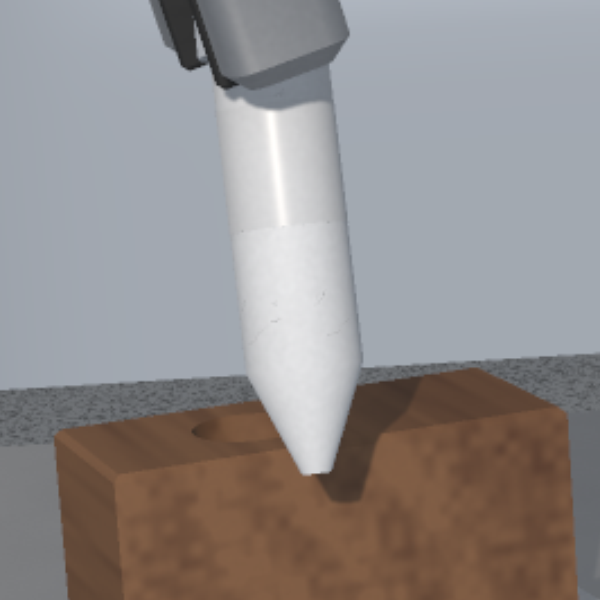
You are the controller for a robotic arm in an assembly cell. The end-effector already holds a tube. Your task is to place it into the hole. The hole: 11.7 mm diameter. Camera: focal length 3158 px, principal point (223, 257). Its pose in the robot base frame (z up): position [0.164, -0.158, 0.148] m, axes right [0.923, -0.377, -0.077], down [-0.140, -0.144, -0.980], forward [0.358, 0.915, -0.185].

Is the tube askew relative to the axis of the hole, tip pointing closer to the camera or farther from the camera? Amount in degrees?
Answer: Closer, 13.3 degrees
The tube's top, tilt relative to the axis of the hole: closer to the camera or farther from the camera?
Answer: Farther
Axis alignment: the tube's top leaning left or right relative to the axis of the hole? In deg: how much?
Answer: Left, 2.2 degrees
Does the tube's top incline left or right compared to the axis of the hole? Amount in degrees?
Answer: Left, 2.2 degrees
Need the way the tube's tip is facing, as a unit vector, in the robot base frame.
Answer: [-0.05, -0.23, -0.97]
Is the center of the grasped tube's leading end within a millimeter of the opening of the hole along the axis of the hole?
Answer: Yes
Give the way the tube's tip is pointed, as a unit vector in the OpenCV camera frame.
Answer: [0.11, 0.99, -0.05]
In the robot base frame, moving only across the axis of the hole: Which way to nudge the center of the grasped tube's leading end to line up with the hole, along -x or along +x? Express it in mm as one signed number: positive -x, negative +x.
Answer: -3
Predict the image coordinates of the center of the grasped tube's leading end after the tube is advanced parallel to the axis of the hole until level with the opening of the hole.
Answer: (317, 480)
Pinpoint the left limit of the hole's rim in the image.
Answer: (191, 431)
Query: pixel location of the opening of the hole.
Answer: (249, 427)
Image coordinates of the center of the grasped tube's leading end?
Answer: (316, 473)
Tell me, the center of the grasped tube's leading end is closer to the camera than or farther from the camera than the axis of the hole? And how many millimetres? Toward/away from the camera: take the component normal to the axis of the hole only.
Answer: Closer, 23 mm
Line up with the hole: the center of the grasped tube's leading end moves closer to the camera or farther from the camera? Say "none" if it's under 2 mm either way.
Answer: Farther
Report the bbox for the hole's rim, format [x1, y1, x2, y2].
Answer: [192, 413, 306, 441]
